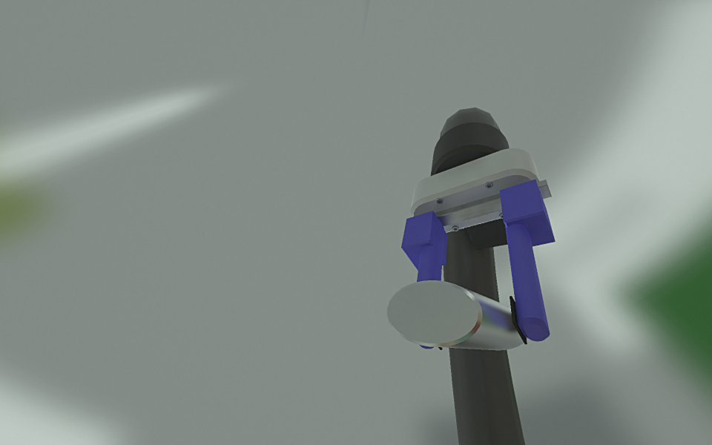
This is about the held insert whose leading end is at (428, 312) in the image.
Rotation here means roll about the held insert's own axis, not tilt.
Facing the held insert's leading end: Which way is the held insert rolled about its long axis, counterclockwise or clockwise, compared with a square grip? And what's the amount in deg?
Clockwise, 9°
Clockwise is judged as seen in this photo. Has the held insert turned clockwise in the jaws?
Yes
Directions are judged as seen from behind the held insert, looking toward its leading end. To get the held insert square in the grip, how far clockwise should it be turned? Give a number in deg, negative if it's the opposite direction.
9
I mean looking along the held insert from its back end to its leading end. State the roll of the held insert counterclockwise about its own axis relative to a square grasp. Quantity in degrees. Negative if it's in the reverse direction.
9
